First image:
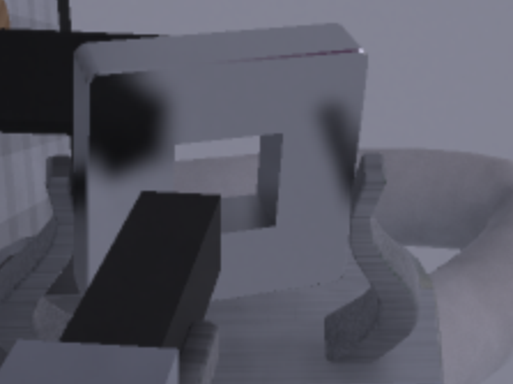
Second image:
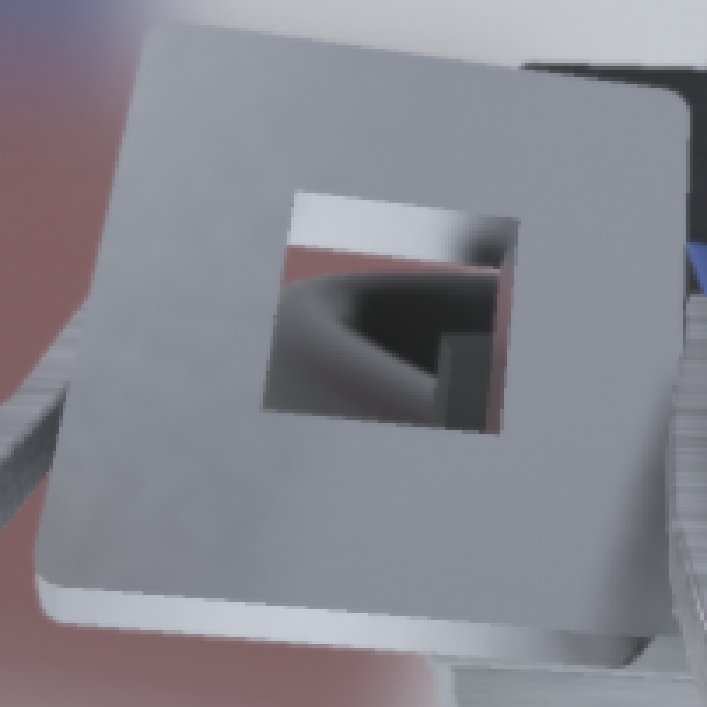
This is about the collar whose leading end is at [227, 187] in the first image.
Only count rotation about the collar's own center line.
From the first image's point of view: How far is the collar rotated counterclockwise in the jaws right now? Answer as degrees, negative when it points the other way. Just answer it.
-2.1
